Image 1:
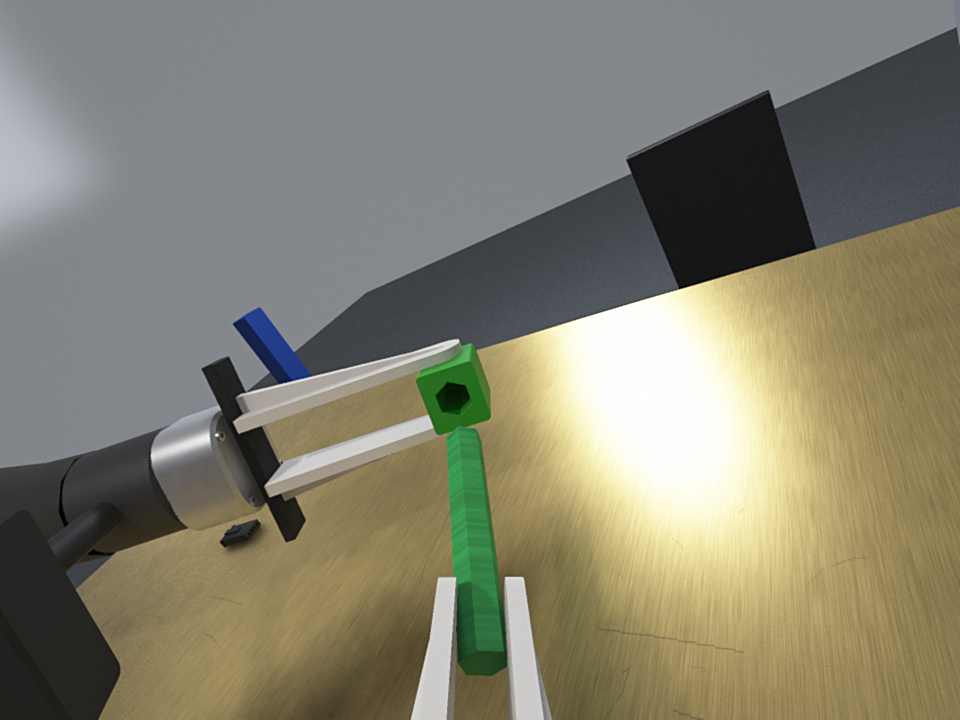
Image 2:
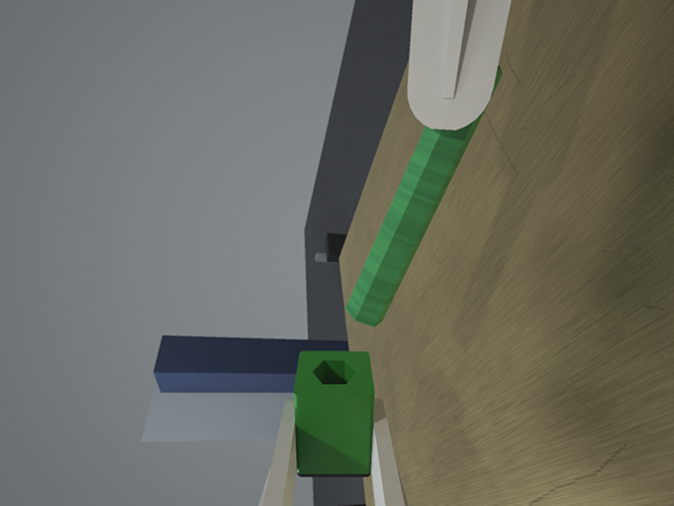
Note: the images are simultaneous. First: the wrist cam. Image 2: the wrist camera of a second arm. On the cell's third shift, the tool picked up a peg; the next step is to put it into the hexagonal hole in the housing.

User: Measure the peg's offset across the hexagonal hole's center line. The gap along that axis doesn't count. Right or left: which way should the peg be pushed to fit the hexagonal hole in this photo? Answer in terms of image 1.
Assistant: It should be pushed to the left.
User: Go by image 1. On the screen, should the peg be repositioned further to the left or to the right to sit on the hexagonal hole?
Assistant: It should be repositioned further to the left.
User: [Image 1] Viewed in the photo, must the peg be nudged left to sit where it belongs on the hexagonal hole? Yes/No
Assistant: Yes
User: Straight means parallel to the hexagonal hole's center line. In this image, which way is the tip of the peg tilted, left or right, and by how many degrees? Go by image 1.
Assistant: Left, 8 degrees
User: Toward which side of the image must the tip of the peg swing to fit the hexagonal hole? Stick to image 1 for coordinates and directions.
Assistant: Right
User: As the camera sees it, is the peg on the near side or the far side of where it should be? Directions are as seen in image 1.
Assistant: the far side
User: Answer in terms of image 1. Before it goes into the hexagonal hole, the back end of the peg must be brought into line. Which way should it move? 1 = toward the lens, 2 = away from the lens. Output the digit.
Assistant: 1
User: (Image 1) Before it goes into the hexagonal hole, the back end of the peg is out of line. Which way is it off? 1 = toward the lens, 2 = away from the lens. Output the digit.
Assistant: 2
